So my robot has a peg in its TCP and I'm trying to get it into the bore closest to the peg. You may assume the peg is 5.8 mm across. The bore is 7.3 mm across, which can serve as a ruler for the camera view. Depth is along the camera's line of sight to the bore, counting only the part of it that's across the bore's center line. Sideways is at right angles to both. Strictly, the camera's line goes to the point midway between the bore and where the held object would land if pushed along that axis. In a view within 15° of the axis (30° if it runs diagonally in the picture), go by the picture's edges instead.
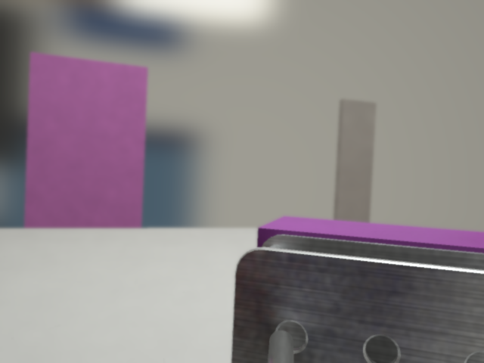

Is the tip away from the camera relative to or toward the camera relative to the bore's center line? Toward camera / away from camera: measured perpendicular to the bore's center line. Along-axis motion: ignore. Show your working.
Tip at (281, 339), bore at (291, 336)
Gap along the axis ≈ 1.9 mm
Pushed straight in, it lands at (283, 336)
Its miss has a component of 4.3 px away from the camera
Scale that way ≈ 3.79 px/mm
Offset = 4.3 / 3.79 = 1.1 mm
=> away
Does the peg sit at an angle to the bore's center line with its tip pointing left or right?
left
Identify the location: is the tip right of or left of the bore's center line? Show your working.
Tip at (281, 339), bore at (291, 336)
Gap along the axis ≈ 1.9 mm
Pushed straight in, it lands at (283, 336)
Its miss has a component of 7.2 px left
Scale that way ≈ 4.16 px/mm
Offset = 7.2 / 4.16 = 1.7 mm
=> left
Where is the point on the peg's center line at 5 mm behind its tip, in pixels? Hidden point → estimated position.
(281, 351)
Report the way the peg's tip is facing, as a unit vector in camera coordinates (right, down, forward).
[0.11, -0.18, 0.98]
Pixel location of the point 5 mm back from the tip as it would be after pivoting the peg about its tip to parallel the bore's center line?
(277, 348)
